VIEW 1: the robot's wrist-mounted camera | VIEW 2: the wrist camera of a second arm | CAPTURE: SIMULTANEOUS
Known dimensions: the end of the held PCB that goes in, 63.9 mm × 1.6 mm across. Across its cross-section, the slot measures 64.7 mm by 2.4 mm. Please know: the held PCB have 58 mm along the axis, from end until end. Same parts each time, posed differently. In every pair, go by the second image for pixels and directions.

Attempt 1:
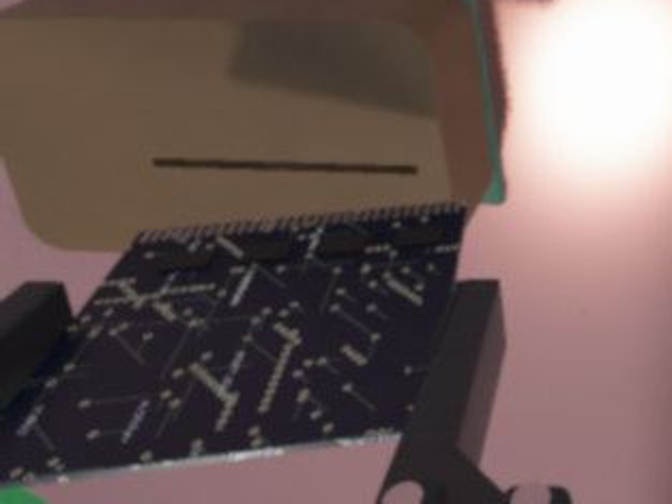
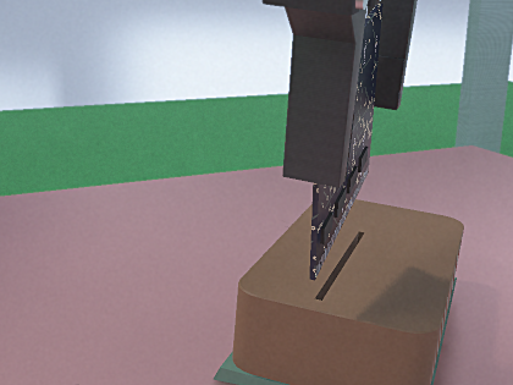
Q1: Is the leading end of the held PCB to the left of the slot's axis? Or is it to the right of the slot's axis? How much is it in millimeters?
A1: 1.9 mm left
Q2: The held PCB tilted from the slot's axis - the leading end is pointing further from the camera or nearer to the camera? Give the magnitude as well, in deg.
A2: 14° further
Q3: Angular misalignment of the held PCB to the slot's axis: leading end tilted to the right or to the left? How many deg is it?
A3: 3° right
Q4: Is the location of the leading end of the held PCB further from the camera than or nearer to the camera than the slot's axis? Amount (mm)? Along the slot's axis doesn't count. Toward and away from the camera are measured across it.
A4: 18.3 mm nearer
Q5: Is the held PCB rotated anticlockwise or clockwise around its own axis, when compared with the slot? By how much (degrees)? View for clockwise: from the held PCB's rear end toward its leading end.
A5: 0°
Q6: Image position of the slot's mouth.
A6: (342, 261)
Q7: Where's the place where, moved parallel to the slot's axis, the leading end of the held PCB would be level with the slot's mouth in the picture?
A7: (334, 283)
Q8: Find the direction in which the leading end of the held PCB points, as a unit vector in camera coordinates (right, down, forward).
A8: [0.00, 0.84, 0.54]

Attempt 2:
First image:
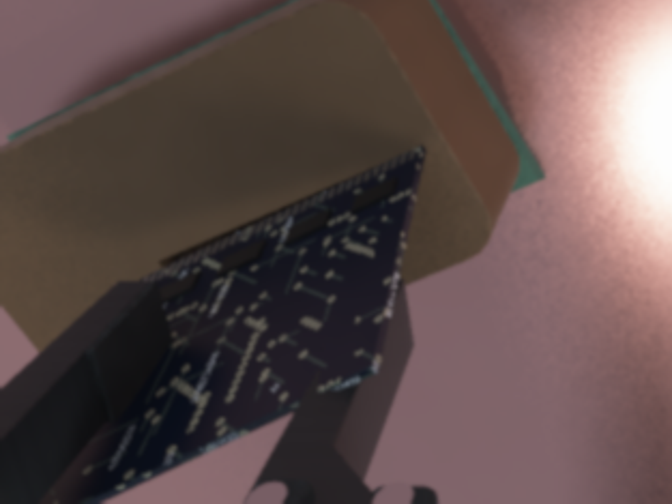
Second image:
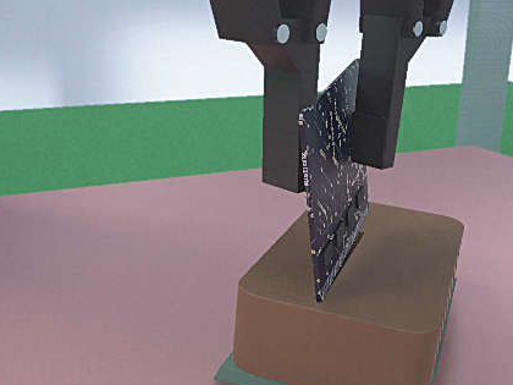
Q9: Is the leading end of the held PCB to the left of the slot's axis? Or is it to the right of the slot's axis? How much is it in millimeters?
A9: 0.6 mm right
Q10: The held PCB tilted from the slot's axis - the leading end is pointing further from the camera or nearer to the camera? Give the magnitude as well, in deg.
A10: 6° further
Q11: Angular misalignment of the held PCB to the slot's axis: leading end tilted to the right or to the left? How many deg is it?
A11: 11° right
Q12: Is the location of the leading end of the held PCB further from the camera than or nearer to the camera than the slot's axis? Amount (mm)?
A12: 3.3 mm nearer
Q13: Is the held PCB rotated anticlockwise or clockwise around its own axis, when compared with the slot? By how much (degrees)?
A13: 1° clockwise
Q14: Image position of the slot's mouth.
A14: (342, 261)
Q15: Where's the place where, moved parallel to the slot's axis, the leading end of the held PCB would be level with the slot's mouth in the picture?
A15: (343, 265)
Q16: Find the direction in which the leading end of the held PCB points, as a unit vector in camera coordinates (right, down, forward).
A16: [0.11, 0.91, 0.40]

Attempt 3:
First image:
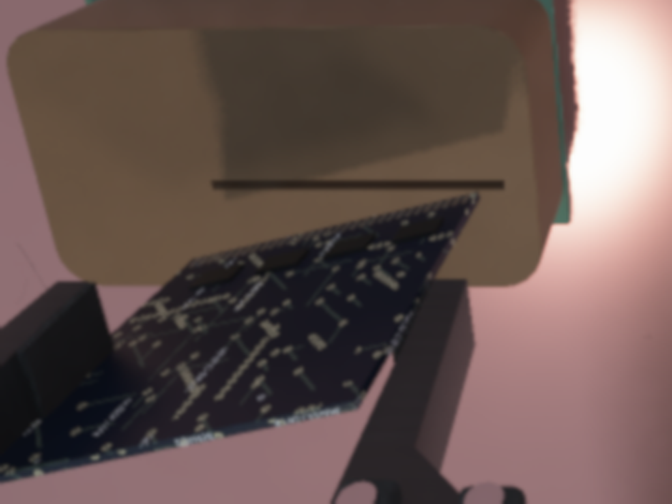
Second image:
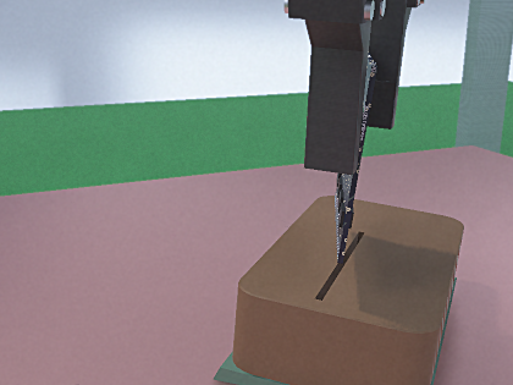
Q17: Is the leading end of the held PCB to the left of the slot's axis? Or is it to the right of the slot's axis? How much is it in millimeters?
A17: 3.1 mm left
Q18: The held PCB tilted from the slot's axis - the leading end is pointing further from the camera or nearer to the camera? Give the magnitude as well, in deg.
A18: 1° nearer
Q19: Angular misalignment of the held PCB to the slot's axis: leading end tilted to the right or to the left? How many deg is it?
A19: 2° left
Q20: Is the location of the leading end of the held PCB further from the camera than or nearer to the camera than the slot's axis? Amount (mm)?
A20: 0.9 mm further
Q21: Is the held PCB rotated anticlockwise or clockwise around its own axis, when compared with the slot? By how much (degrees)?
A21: 14° anticlockwise
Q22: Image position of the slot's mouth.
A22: (342, 261)
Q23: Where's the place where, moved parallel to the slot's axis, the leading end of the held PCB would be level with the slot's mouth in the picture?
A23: (333, 259)
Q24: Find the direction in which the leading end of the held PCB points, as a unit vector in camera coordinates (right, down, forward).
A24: [-0.13, 0.94, 0.33]

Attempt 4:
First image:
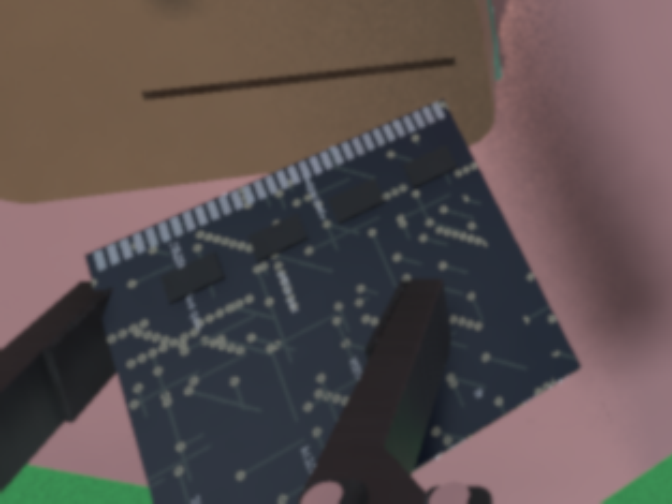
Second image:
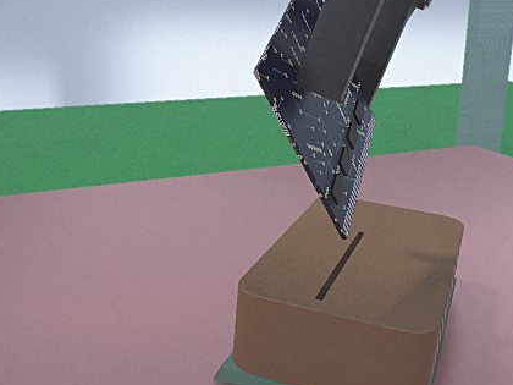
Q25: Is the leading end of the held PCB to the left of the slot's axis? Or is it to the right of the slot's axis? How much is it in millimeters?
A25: 2.2 mm right
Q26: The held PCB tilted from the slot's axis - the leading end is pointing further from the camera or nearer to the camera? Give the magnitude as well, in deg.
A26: 20° further
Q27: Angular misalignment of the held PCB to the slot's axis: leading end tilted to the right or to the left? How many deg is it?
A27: 28° right
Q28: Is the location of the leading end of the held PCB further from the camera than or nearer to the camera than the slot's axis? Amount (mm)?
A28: 2.3 mm nearer
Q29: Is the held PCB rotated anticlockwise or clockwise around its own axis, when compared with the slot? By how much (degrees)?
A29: 0°
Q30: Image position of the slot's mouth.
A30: (342, 261)
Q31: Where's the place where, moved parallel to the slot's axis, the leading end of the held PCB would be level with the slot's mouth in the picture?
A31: (348, 265)
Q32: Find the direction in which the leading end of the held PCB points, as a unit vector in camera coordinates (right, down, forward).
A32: [0.44, 0.75, 0.49]
